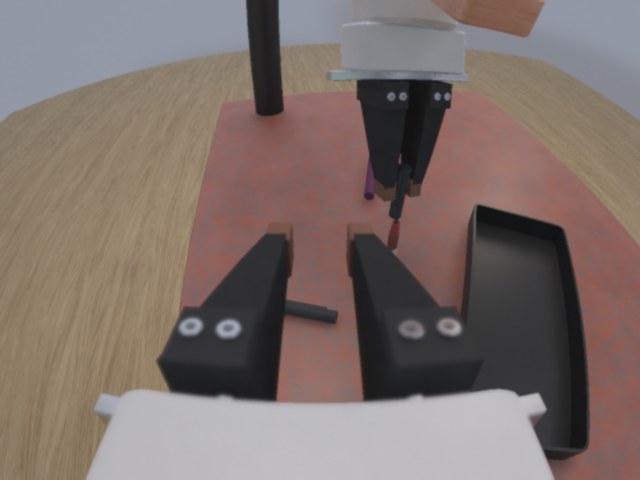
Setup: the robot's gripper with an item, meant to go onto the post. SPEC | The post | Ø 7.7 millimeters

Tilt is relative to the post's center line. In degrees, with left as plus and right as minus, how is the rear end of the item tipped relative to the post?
-2°
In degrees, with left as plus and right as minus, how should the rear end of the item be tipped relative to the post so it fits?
+2°
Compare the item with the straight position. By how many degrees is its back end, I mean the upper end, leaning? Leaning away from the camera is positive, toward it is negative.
+3°
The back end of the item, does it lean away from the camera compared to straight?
Yes
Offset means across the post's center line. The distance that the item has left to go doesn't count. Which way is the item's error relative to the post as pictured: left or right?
Left
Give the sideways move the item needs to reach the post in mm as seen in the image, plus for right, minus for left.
+2 mm
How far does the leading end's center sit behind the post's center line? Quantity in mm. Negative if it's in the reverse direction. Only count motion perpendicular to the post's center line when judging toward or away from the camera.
-5
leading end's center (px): [394, 215]
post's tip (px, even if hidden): [397, 216]
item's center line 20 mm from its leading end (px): [398, 194]
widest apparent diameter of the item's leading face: 13 px
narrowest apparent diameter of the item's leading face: 8 px
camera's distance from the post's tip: 27.4 cm
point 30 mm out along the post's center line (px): [402, 185]
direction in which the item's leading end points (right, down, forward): [-0.02, 0.74, 0.67]
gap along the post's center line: 5 mm
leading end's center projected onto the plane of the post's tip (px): [394, 219]
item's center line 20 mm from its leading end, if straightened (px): [398, 195]
